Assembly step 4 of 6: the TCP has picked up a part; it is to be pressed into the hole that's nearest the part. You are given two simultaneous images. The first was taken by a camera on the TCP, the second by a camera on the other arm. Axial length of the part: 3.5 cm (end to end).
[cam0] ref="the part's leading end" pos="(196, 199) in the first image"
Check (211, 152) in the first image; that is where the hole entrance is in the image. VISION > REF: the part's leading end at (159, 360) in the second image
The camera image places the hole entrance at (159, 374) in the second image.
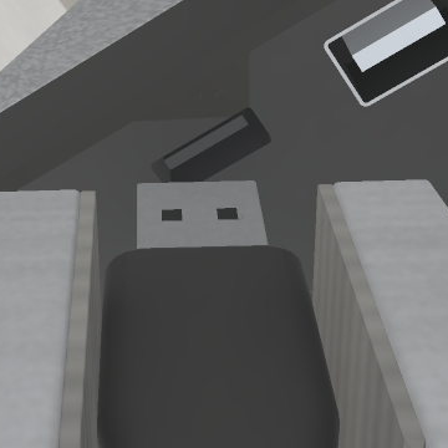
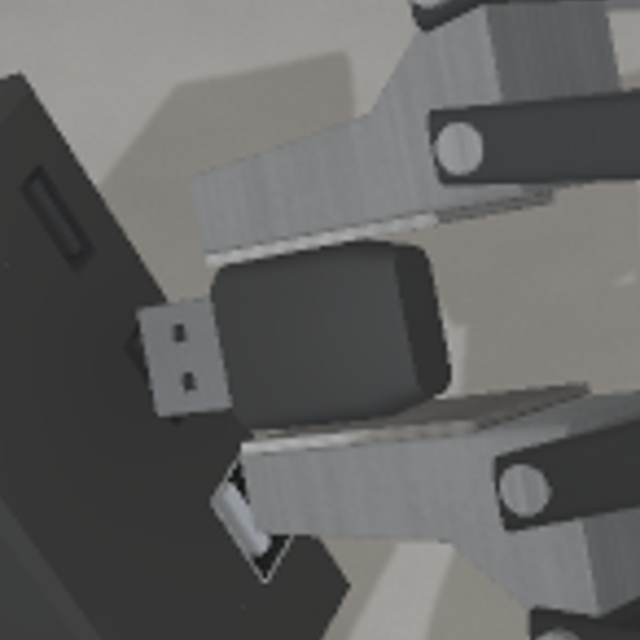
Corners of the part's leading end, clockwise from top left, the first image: (136, 181), (255, 179), (254, 216), (137, 219)
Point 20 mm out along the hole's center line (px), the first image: (229, 272)
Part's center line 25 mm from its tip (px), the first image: (214, 387)
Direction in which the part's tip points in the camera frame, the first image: [-0.01, -0.39, 0.92]
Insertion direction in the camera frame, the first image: [-0.02, -0.35, 0.94]
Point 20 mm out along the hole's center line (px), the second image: (302, 354)
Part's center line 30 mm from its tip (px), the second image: (379, 327)
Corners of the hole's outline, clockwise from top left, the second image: (141, 319), (194, 401), (176, 429), (122, 346)
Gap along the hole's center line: 3 mm
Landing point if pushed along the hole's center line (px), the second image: (137, 363)
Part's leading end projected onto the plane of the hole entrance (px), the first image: (194, 181)

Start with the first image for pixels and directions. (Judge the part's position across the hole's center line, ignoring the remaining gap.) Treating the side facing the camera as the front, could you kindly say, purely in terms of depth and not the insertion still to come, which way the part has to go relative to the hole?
Toward the front

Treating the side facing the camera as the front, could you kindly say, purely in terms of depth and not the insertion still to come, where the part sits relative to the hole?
Behind it

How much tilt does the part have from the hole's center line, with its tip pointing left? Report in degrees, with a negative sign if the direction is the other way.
-0.8

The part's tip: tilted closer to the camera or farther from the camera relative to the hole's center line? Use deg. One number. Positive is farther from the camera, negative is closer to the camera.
-2.6

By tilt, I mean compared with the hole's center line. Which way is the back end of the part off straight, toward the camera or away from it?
Away from the camera, by 2.6°.

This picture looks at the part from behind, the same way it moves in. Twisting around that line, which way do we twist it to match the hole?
Counterclockwise.

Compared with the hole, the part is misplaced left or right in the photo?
Left

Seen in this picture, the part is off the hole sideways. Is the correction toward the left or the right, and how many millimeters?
Toward the right, 2 mm

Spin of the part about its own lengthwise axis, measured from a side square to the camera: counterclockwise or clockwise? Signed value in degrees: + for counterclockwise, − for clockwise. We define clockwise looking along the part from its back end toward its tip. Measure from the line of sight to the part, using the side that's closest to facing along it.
-4.4
